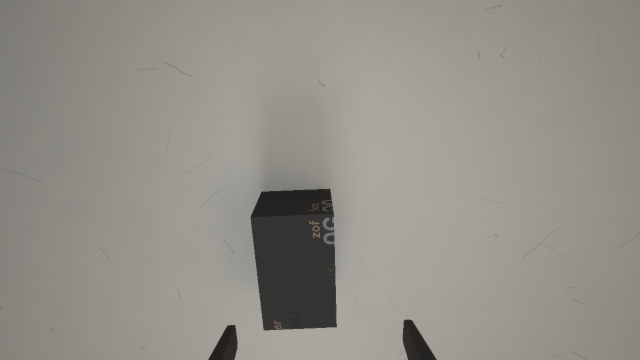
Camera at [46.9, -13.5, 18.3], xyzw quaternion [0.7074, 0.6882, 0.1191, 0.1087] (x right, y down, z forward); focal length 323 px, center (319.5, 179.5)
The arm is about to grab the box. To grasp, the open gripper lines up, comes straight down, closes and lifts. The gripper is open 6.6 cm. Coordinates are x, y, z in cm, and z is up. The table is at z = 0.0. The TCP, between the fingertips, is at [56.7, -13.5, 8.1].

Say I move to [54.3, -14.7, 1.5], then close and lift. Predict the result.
It's held firmly, and lifts cleanly.

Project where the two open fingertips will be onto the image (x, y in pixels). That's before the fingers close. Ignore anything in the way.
[237, 211] and [353, 208]
